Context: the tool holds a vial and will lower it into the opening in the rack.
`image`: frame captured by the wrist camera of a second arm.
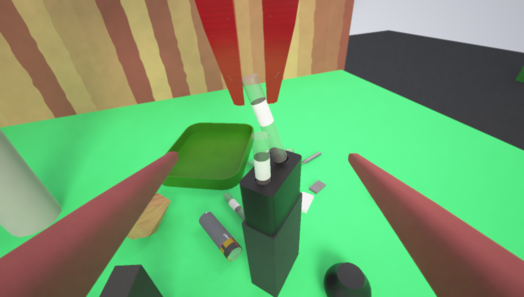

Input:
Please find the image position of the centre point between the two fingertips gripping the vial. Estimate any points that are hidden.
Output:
(255, 103)
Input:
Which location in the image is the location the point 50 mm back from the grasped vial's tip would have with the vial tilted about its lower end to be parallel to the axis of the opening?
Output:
(280, 99)
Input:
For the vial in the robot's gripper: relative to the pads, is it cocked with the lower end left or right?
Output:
Right
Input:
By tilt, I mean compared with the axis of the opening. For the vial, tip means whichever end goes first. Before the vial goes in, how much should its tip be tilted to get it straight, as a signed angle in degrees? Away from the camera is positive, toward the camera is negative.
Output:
+2°
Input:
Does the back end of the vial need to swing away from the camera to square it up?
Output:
No
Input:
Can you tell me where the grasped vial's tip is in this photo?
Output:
(280, 158)
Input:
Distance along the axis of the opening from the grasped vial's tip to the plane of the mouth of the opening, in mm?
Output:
2.9 mm
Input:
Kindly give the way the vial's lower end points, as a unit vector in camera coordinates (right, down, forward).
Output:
[0.34, 0.80, 0.50]
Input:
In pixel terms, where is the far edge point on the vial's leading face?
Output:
(280, 155)
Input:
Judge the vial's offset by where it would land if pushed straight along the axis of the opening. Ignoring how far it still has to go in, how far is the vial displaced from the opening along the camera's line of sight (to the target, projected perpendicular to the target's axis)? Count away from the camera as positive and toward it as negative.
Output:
-5.1 mm
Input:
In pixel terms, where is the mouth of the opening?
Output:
(280, 157)
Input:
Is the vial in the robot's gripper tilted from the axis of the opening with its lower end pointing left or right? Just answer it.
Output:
Right
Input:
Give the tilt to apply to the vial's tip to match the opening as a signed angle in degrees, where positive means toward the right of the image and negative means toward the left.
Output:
-17°
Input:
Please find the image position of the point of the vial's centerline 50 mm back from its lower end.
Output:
(258, 102)
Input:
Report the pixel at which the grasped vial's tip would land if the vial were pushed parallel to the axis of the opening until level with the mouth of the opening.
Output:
(280, 161)
